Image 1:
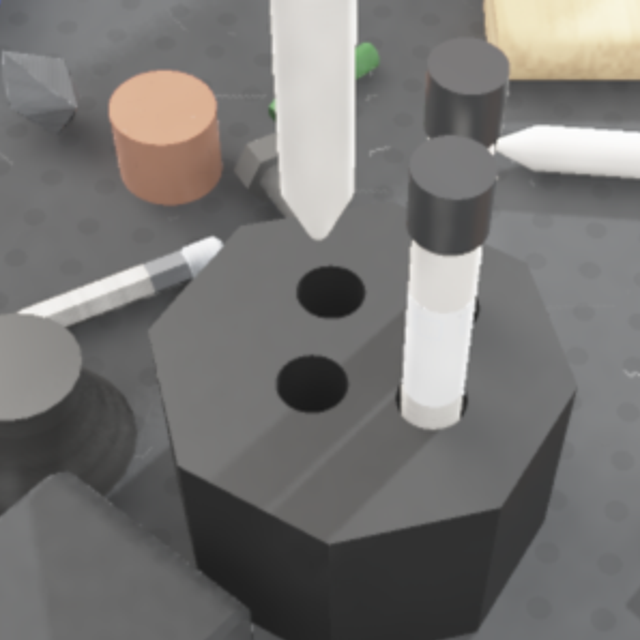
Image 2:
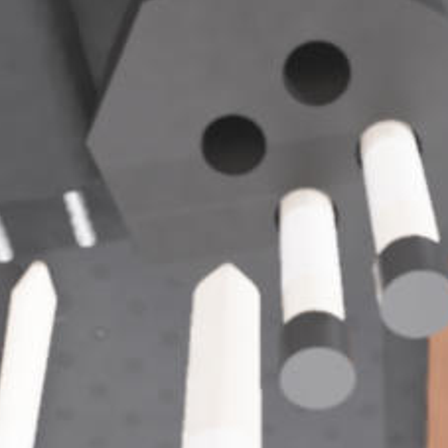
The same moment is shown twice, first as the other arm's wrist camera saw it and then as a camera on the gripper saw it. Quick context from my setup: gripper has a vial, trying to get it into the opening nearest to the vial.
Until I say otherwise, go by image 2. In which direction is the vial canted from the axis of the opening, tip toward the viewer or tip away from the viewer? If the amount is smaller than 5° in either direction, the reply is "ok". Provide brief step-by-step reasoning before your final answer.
If it were straight, the vial would be seen about 31° from end-on
It's seen about 31° from end-on
Its tail end leans 31 - 31 = 0°
Final answer: ok
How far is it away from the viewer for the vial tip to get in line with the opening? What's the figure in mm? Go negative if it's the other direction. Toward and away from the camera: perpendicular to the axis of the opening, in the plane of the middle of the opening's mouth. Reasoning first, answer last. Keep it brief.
Image 2: tip at [227, 271], opening at [233, 145]
Image 1: tip at [318, 233], opening at [312, 383]
Let g be the gap along the axis, d the offset away from image 2's camera, and s the offset to the right in image 2
s ≈ -0.3 mm
In image 2 it looks 19.5 mm out along the axis: 0.42 g + 0.91 d = 19.5
In image 1 it looks 21.1 mm out along the axis: 0.6 g - 0.67 d + 0.45 s = 21.1
Solving: g = 39.1 mm, d = 3.4 mm
Final answer: -3.4
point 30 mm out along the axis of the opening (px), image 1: [308, 261]
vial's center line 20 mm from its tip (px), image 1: [315, 124]
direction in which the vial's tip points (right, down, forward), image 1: [-0.06, 0.52, 0.85]
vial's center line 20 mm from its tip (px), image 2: [224, 341]
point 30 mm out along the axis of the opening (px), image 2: [231, 225]
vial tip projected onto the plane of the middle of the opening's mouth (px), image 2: [231, 161]
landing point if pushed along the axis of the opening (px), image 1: [322, 397]
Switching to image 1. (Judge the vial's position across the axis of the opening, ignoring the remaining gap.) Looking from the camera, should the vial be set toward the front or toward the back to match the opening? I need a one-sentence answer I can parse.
It should be set toward the back.
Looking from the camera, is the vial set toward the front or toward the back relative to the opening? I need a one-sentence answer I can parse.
It is set toward the front.
